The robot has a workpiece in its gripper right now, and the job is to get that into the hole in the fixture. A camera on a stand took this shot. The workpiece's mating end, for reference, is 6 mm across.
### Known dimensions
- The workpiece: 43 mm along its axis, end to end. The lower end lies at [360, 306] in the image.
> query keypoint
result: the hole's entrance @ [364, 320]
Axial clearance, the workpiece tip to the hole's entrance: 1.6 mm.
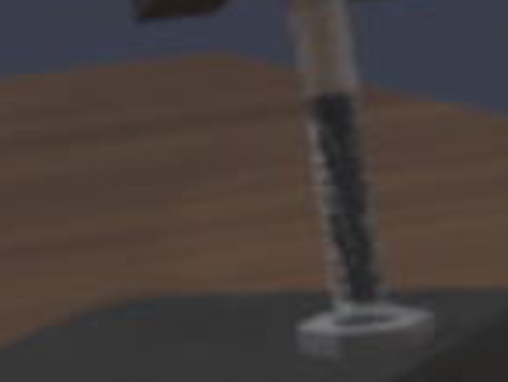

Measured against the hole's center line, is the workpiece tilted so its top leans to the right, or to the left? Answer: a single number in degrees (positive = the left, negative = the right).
3
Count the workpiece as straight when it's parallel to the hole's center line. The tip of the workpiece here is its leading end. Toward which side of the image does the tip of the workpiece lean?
Right
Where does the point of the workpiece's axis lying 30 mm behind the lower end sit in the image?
[320, 26]
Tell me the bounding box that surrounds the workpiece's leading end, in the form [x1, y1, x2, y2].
[333, 299, 387, 312]
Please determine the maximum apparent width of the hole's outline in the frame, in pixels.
66 px
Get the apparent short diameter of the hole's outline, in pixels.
12 px
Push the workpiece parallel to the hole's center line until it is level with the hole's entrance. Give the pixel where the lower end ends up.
[362, 320]
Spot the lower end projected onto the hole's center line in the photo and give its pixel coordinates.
[363, 305]
